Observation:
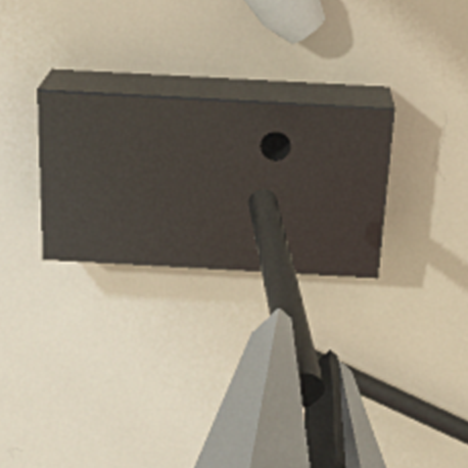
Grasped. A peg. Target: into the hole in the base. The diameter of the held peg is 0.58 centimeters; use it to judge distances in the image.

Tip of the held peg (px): x=262, y=202
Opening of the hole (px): x=275, y=146
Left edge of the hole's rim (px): x=260, y=145
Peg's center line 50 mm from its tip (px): x=290, y=327
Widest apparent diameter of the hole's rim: 31 px
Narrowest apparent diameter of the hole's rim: 29 px
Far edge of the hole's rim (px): x=274, y=161
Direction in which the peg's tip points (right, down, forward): [-0.08, -0.43, 0.90]
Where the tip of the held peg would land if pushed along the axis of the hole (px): x=266, y=148
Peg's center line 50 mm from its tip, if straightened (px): x=254, y=321
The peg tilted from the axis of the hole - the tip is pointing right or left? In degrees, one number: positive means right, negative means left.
-7
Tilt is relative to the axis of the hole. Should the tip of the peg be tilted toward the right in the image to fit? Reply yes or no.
yes
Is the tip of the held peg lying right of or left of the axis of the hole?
Left
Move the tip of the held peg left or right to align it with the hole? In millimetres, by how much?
Right, 2.0 mm
